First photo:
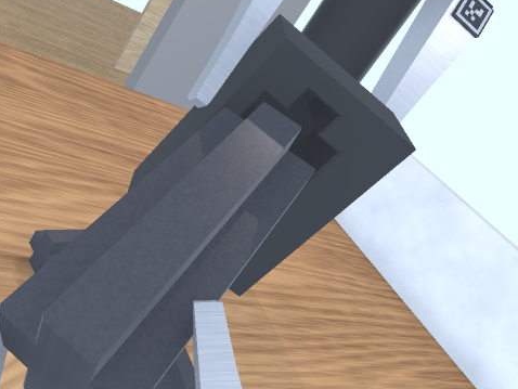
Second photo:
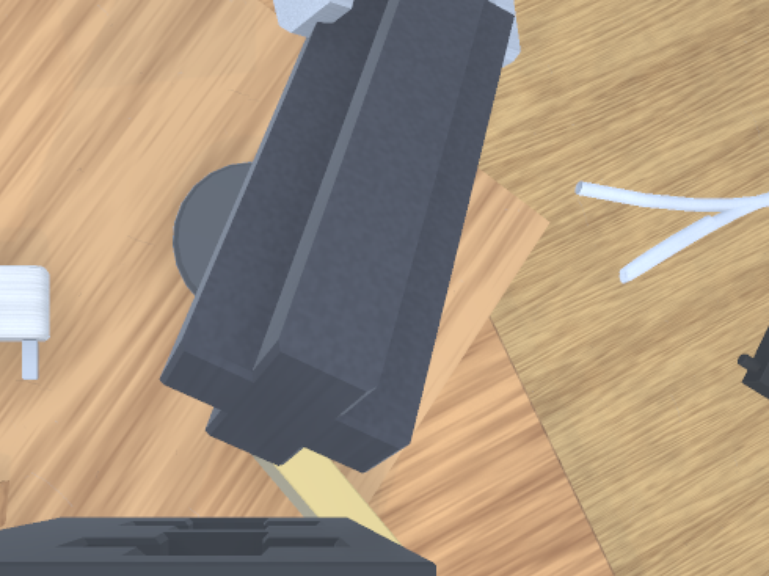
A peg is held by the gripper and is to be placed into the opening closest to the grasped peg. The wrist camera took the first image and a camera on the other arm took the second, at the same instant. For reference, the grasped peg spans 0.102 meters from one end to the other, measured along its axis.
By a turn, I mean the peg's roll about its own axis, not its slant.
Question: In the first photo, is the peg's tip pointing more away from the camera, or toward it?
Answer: away
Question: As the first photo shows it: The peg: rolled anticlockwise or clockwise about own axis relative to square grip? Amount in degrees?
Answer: clockwise, 20 degrees
